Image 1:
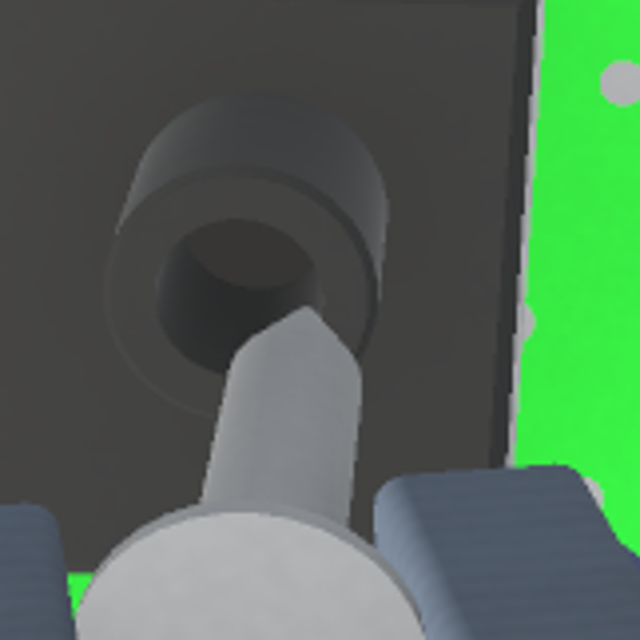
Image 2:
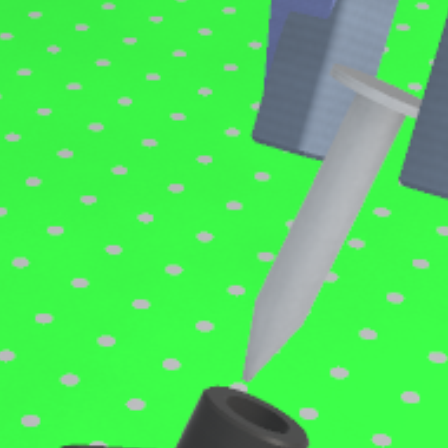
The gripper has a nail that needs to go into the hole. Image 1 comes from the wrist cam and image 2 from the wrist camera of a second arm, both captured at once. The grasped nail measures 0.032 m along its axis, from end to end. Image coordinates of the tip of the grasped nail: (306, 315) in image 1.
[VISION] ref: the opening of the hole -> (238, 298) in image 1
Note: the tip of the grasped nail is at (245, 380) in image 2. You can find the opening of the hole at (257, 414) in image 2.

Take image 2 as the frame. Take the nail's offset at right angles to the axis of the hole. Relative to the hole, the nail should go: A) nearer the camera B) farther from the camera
A
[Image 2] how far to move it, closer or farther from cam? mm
closer, 1.6 mm
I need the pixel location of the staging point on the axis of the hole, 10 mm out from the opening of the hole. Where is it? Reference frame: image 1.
(218, 387)
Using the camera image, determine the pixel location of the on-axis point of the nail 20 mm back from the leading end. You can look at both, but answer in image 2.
(332, 203)
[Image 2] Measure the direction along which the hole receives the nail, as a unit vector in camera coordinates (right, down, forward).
[-0.39, 0.89, 0.23]
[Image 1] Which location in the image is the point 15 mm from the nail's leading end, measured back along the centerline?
(282, 459)
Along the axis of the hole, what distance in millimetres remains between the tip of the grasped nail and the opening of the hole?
2.2 mm
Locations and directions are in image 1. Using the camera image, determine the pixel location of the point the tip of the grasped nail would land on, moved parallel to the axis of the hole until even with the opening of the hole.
(309, 297)
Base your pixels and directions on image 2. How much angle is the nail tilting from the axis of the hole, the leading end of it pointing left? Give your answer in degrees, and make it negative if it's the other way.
0
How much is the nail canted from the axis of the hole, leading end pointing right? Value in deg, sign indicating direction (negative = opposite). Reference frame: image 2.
0
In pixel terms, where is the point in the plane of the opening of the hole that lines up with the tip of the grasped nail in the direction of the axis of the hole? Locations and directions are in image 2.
(236, 398)
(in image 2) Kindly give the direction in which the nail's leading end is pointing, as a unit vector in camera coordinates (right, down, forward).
[-0.39, 0.89, 0.23]
